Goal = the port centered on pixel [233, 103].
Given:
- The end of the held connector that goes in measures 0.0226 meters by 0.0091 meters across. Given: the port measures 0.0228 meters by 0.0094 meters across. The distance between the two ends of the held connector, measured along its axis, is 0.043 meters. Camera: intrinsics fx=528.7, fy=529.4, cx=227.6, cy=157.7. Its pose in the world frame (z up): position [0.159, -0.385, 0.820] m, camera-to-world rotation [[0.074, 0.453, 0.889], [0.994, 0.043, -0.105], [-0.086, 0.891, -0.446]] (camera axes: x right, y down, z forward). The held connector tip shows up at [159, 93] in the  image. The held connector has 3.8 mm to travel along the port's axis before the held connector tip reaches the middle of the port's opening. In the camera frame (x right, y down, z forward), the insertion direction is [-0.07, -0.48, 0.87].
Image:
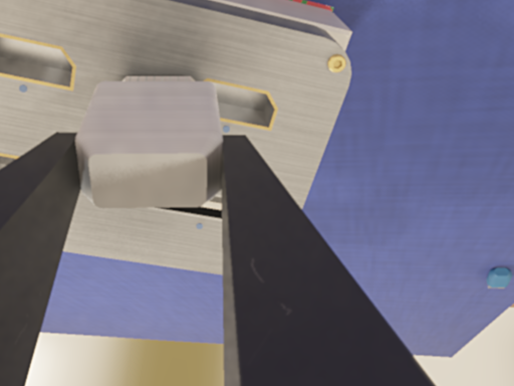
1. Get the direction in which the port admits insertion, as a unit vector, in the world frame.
[0.55, -0.18, -0.81]
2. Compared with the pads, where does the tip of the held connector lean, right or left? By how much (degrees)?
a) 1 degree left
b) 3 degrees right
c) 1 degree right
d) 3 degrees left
d
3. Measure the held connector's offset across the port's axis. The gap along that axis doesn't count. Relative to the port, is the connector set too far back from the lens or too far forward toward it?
Too far forward toward the lens, 5.4 mm.
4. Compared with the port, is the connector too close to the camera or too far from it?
Too close
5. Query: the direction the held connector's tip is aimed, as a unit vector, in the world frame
[0.55, -0.18, -0.81]
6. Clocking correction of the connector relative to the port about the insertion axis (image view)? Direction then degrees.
CW 13 deg
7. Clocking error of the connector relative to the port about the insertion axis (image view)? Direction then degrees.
CCW 13 deg
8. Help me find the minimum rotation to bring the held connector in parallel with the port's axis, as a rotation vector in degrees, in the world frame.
[0, 0, 0]
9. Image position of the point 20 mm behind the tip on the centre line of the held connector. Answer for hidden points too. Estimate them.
[155, 127]
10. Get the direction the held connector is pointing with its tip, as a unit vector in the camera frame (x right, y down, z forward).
[-0.07, -0.48, 0.87]
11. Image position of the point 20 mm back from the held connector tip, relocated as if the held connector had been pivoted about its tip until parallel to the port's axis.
[155, 127]
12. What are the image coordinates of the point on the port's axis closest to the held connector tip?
[234, 109]
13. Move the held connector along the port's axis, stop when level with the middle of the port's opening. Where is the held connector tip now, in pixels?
[159, 87]
